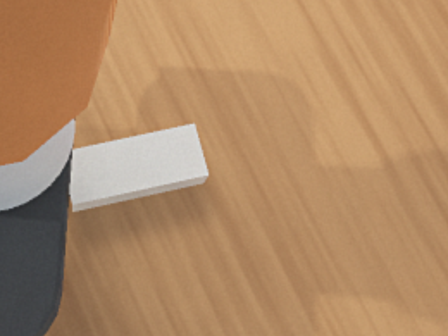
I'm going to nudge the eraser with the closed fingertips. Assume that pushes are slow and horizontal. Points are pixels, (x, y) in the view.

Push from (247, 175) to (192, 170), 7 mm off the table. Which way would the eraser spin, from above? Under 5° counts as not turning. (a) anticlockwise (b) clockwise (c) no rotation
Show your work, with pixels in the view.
In the view, it goes mostly left.
The center of mass is at (133, 168).
The push's line passes through the center of mass.
Pushing left, through the center of mass, slides it with almost no turn.
Answer: c
